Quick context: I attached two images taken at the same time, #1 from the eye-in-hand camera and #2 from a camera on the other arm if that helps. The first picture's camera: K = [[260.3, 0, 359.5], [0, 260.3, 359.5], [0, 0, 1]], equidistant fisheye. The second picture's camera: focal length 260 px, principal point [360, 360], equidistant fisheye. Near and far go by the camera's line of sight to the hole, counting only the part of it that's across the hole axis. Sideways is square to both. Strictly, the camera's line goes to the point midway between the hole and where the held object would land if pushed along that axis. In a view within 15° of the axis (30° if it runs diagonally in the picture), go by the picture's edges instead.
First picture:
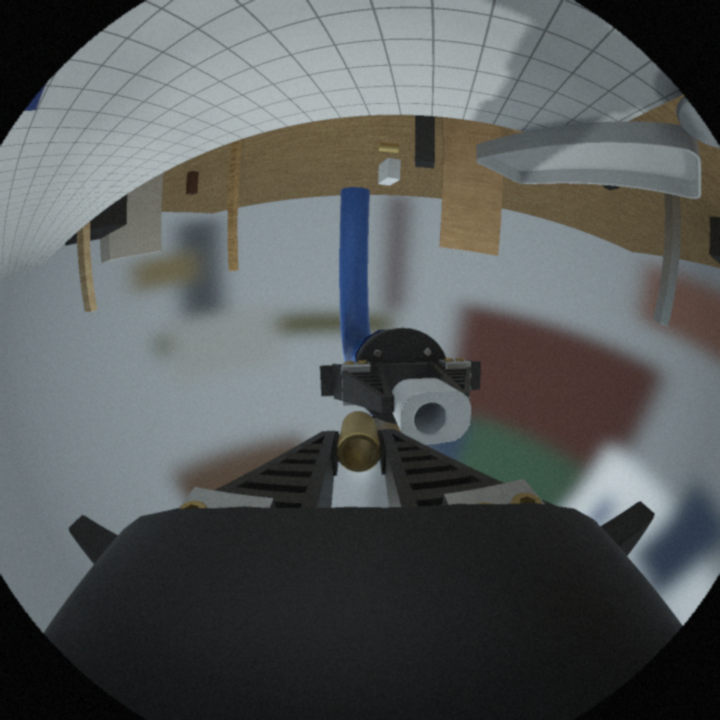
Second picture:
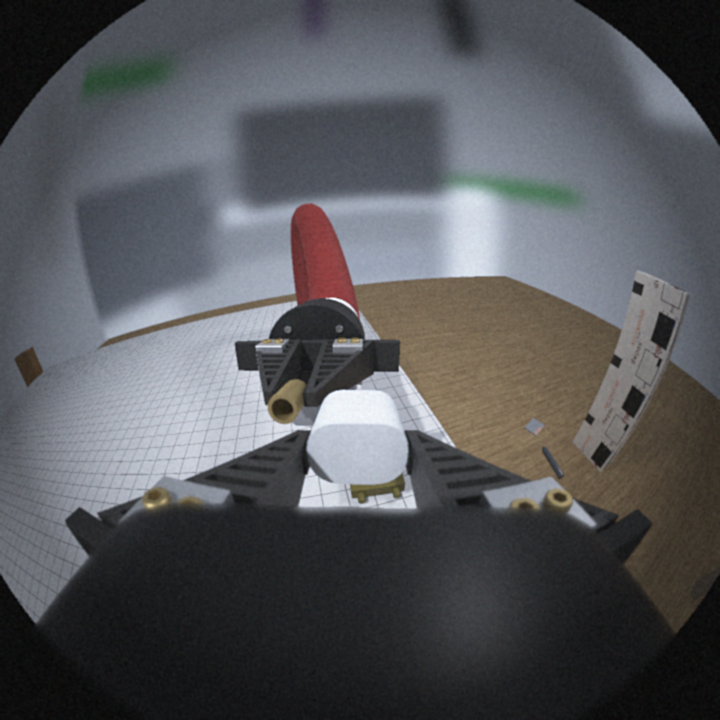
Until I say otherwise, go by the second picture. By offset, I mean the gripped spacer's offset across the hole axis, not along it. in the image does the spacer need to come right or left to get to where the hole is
right
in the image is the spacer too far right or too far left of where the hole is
too far left
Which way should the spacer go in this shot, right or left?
It should go right.
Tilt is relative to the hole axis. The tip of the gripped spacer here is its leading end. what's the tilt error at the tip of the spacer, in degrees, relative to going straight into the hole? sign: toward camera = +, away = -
+2°
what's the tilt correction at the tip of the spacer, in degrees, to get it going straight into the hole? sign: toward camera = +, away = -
-2°
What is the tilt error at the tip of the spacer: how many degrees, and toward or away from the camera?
2° toward the camera
